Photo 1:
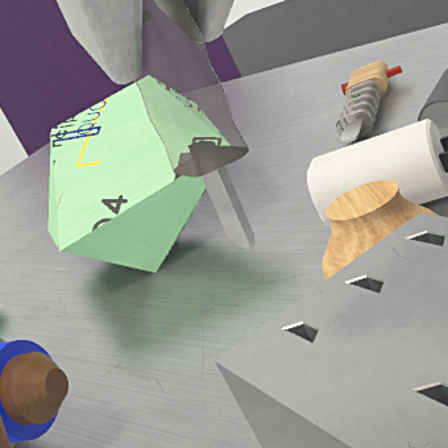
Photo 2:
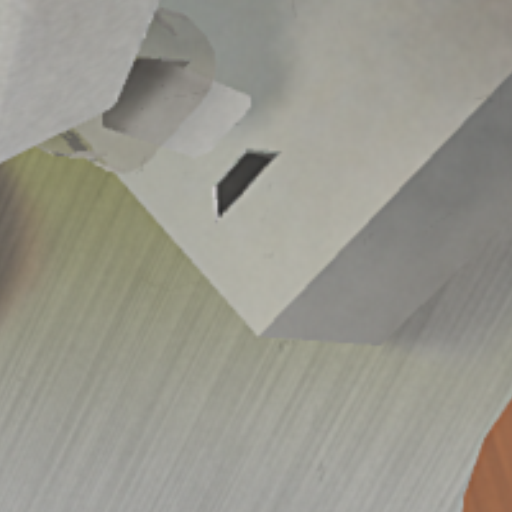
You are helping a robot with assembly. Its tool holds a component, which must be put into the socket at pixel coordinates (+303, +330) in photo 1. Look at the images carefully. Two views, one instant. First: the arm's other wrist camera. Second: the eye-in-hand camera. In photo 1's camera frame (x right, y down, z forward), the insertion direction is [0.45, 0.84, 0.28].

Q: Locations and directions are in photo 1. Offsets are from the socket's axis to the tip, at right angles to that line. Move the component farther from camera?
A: Yes

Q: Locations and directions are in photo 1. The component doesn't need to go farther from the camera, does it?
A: Yes, it does.

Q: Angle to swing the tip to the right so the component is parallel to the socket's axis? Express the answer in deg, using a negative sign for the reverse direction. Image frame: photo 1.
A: 3

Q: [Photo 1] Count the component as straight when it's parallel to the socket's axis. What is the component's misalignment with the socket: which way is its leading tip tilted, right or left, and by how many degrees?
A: Left, 3 degrees

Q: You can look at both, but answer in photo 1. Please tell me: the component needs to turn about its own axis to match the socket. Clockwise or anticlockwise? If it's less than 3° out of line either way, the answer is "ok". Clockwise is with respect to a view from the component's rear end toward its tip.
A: ok
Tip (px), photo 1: [246, 245]
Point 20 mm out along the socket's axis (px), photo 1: [258, 239]
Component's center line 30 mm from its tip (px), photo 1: [174, 77]
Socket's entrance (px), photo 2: [238, 177]
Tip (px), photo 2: [226, 124]
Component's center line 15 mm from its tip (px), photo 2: [146, 93]
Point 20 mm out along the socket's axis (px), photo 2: [153, 155]
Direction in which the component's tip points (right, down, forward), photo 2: [0.59, 0.04, 0.80]
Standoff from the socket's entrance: 2.39 cm
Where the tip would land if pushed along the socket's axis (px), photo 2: [322, 154]
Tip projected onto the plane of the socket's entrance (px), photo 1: [305, 360]

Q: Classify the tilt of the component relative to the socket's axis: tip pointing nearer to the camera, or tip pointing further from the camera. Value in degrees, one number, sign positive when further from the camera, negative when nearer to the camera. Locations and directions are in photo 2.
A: -3

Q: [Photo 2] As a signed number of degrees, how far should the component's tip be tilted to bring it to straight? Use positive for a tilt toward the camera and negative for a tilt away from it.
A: -3°
